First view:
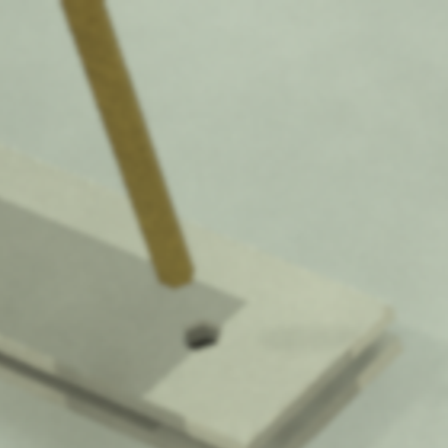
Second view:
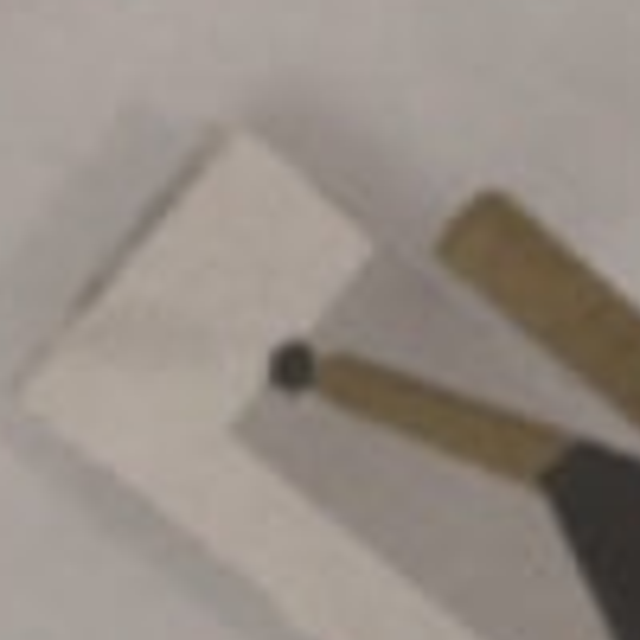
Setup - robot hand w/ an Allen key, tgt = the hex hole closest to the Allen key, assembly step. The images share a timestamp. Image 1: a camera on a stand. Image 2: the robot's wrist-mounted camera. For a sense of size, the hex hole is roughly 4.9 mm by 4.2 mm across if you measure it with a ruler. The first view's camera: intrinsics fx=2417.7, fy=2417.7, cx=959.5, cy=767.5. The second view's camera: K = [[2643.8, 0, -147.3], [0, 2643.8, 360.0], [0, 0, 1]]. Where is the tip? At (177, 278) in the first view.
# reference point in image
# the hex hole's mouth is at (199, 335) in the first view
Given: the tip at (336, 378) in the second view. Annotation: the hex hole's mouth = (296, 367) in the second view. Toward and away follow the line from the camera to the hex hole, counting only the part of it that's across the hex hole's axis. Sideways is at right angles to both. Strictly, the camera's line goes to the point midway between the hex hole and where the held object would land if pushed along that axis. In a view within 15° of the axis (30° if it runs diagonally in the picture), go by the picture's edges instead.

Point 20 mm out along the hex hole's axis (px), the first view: (162, 200)
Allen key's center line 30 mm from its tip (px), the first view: (104, 65)
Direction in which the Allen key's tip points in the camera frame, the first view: [0.00, 0.59, 0.80]
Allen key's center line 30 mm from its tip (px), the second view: (484, 435)
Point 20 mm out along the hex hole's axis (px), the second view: (370, 409)
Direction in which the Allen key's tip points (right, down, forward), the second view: [-0.15, -0.12, 0.98]
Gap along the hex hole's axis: 9 mm
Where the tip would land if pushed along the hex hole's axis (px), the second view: (303, 360)
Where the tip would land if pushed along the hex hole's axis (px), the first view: (194, 338)
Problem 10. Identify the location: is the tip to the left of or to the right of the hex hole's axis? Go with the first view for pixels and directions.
Left
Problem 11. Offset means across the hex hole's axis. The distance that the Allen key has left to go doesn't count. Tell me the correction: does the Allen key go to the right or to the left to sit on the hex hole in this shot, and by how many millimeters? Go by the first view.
To the right, 1 millimeter
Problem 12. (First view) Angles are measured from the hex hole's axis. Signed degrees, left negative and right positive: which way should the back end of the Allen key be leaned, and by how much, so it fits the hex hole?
+2.5°
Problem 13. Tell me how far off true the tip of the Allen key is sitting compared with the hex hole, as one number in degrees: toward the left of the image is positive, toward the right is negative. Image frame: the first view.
-2.5°
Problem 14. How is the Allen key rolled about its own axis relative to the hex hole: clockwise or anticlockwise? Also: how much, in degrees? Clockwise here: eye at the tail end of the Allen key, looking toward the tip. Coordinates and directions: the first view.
Can't tell exactly from this view: probably between 6.0° clockwise and 22.0° anticlockwise. I'd look again from closer, or from another side.
